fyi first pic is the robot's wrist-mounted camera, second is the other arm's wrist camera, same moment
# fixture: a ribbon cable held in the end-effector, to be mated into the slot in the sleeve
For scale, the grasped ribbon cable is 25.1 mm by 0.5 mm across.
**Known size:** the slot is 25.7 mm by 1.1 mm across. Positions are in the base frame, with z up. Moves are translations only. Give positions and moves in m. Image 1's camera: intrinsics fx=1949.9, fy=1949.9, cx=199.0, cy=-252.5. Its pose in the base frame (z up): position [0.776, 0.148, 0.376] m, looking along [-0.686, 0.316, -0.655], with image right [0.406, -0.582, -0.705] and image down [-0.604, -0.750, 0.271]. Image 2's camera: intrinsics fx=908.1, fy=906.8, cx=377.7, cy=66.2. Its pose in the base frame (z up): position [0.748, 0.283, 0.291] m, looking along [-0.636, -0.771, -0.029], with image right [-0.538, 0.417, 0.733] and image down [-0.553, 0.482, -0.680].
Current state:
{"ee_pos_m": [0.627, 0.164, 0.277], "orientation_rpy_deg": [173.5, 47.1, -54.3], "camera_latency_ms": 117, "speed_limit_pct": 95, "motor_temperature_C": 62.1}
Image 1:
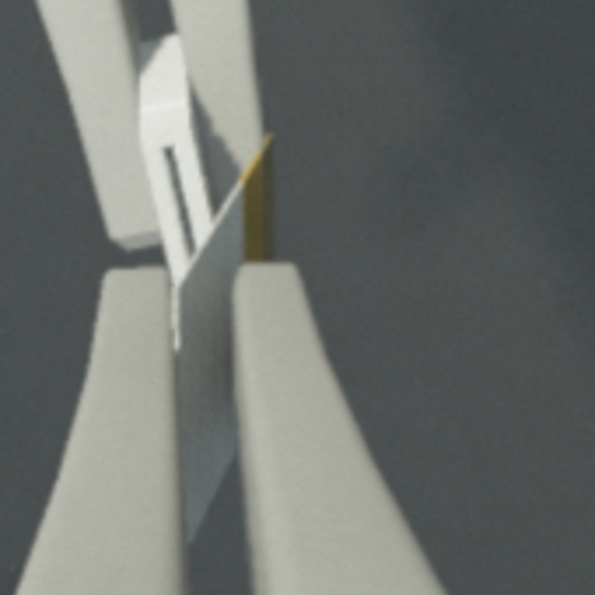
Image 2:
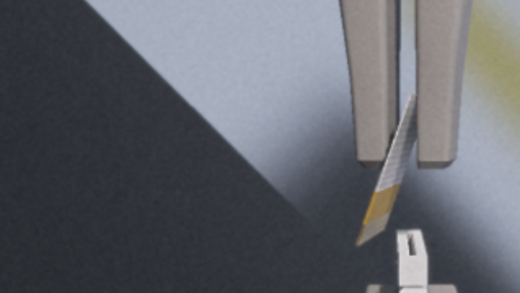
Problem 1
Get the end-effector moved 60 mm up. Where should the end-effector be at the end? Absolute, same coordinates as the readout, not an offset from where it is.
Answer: [0.627, 0.164, 0.337]
